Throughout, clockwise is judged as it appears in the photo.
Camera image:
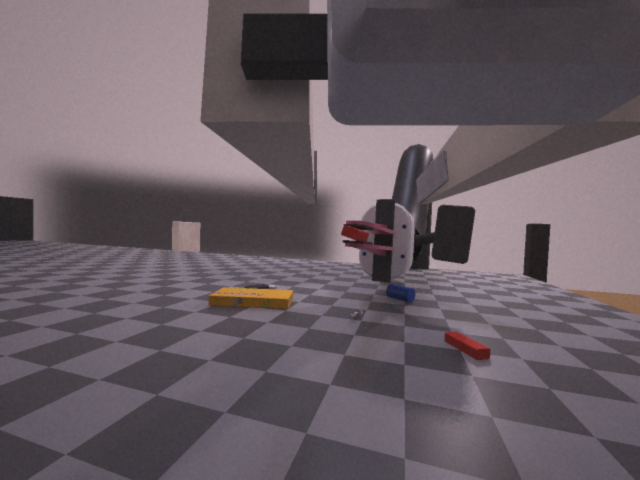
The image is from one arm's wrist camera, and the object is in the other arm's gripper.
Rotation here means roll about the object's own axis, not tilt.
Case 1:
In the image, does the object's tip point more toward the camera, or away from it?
Toward
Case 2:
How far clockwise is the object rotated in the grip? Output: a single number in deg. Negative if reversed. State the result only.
17
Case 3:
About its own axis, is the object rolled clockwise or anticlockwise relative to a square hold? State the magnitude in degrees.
17° clockwise
